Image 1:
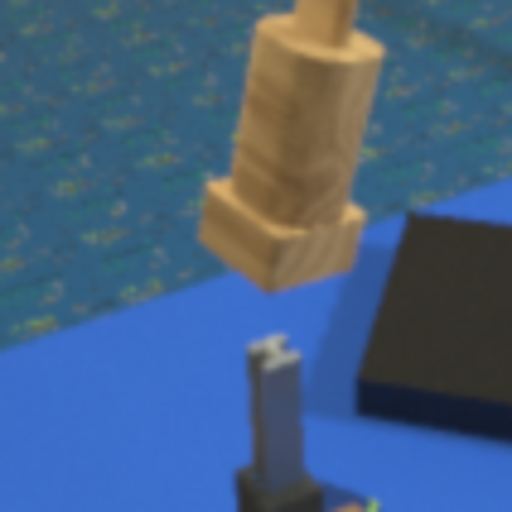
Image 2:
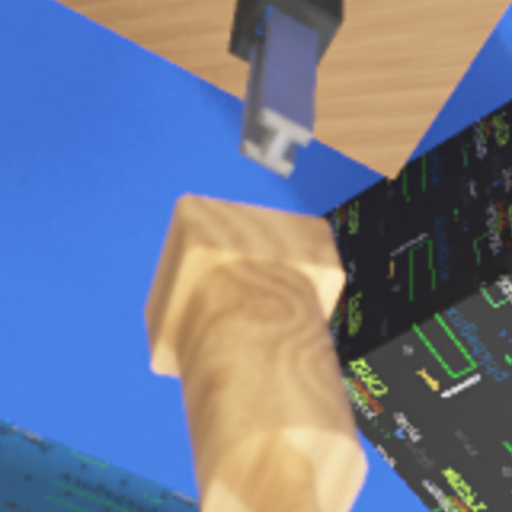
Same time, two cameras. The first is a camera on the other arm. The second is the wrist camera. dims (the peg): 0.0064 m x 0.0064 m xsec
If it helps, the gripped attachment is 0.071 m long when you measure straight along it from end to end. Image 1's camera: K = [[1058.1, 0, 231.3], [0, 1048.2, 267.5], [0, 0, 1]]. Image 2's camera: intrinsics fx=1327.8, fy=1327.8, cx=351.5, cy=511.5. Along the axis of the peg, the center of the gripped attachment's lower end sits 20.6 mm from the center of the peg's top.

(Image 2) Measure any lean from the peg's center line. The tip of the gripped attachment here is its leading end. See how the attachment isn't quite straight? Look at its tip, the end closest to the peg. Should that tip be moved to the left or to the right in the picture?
Right
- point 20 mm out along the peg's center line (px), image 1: (270, 240)

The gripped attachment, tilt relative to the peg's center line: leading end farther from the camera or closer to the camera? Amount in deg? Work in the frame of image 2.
closer, 5 degrees
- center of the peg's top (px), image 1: (273, 347)
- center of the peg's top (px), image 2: (275, 147)

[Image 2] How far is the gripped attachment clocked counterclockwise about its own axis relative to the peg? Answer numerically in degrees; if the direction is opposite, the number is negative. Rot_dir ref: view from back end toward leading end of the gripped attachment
11

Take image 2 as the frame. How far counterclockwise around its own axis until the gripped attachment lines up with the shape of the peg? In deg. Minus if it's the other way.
-11
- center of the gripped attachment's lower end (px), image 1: (274, 255)
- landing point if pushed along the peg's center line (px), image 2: (246, 169)
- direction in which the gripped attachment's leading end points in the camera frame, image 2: [-0.19, -0.74, 0.64]
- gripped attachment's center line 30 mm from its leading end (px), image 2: (281, 481)
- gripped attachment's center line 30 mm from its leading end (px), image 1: (317, 47)
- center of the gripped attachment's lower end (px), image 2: (234, 268)
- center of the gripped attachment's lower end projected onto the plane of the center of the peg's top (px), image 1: (277, 366)

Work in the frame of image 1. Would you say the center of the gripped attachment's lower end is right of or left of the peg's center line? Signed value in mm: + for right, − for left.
0.5
